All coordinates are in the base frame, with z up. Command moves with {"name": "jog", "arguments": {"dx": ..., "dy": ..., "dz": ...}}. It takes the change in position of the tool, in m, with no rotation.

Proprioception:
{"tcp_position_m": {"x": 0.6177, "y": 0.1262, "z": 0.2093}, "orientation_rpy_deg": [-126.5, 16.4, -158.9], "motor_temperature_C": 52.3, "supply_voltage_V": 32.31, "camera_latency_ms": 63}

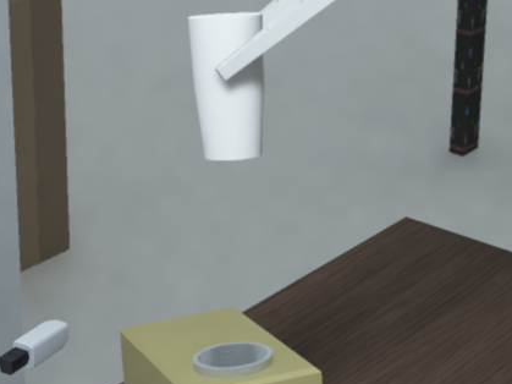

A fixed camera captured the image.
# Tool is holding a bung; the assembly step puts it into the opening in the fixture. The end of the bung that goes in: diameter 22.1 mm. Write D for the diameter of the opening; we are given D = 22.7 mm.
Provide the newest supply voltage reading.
32.31 V
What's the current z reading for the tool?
0.2093
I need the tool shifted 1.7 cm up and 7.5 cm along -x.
{"name": "jog", "arguments": {"dx": -0.0750, "dy": 0.0000, "dz": 0.0170}}
